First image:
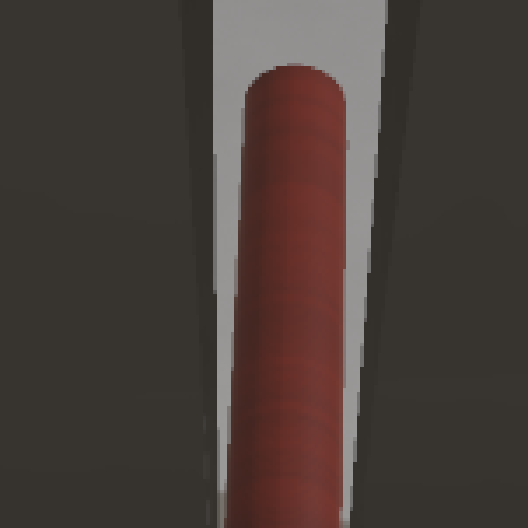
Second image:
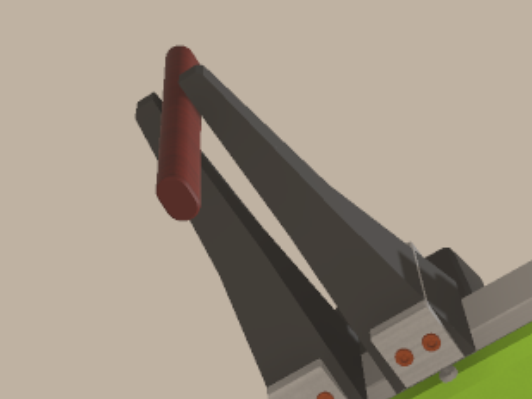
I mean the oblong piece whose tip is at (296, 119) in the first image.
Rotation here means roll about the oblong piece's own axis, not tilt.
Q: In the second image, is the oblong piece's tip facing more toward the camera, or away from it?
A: toward
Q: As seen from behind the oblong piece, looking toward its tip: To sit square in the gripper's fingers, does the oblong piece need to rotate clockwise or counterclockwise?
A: clockwise
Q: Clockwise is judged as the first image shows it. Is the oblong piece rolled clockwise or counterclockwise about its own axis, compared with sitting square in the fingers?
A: counterclockwise
